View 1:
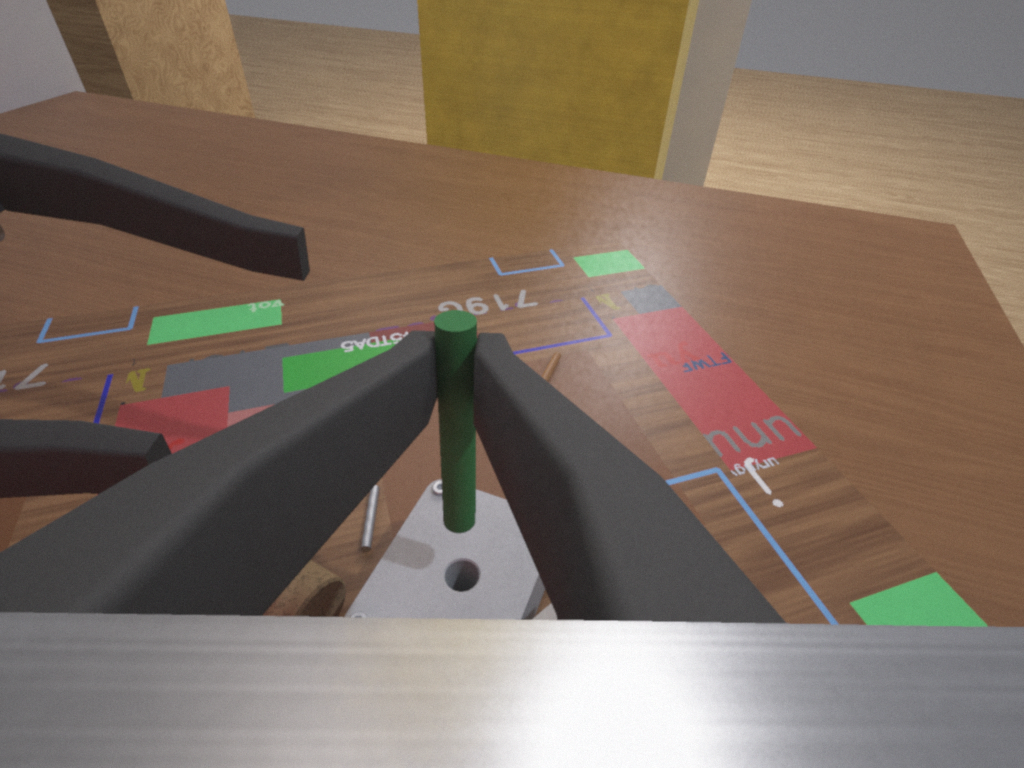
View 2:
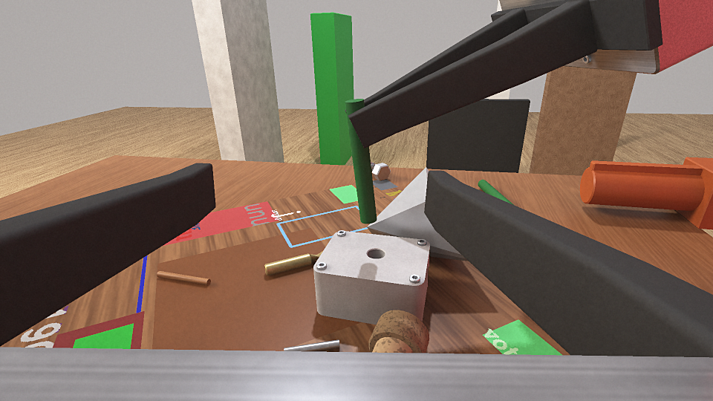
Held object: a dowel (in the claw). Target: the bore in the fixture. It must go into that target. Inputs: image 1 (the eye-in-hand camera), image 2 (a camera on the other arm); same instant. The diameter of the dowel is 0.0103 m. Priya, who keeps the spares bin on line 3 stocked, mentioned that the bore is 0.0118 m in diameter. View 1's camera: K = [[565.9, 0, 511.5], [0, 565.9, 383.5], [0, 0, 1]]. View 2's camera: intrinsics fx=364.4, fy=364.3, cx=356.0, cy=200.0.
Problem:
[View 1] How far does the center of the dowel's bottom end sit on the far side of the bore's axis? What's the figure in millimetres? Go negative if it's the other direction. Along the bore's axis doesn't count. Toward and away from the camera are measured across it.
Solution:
+4.7
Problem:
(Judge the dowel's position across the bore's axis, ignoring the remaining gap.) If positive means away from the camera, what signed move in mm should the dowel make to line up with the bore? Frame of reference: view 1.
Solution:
-4.7 mm
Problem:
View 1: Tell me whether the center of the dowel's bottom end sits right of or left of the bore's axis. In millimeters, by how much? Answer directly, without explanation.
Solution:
Right, 0.3 mm
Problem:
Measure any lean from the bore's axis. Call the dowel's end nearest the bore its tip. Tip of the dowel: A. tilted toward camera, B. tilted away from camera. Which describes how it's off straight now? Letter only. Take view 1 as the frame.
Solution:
A
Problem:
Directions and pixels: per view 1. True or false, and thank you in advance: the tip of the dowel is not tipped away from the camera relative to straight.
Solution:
True
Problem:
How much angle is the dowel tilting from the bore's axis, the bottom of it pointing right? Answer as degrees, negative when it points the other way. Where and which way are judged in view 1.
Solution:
-1.4
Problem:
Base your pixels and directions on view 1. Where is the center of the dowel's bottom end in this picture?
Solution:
(459, 520)
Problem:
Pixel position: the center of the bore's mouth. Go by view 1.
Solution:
(461, 574)
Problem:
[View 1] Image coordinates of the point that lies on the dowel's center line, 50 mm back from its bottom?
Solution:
(457, 395)
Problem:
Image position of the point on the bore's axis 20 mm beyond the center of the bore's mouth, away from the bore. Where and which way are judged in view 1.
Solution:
(459, 542)
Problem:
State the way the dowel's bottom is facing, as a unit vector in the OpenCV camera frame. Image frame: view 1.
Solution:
[-0.04, 0.80, 0.59]
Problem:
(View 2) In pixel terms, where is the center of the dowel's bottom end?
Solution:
(368, 220)
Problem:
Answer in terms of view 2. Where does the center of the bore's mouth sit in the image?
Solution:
(376, 253)
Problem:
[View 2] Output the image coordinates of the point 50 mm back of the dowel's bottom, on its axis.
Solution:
(359, 141)
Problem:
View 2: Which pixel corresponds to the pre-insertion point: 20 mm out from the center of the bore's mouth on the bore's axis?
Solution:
(376, 226)
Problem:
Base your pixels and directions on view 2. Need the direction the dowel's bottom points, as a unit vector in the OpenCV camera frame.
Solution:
[0.12, 0.91, 0.41]
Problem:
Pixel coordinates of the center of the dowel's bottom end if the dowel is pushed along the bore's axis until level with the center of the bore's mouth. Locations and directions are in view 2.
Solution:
(369, 254)
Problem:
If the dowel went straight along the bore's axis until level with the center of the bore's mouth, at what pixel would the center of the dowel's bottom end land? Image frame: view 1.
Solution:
(461, 562)
